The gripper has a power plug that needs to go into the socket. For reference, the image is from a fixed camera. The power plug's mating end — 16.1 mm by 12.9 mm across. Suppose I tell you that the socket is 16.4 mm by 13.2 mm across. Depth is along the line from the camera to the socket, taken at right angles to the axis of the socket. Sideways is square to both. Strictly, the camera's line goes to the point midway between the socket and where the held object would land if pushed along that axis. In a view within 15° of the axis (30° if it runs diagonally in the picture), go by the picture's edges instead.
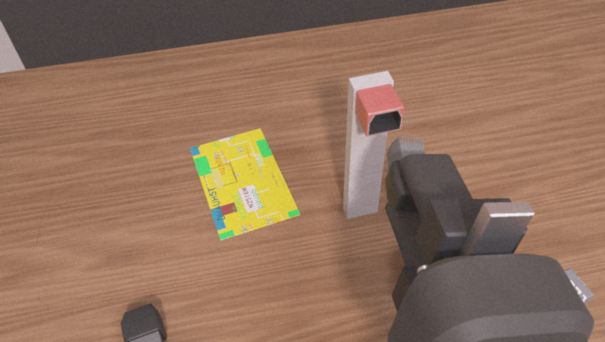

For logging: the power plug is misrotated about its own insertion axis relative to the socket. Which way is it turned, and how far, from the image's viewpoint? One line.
clockwise 10 degrees
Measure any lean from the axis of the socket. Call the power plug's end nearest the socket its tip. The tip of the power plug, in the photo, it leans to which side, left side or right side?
right
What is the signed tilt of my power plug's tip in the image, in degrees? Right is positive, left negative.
14°
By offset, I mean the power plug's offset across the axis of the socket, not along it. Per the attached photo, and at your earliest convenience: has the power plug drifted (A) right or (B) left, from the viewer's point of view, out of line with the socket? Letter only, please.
A
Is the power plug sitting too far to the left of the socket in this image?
No
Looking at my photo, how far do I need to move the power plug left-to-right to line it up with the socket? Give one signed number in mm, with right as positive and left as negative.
-3.7 mm
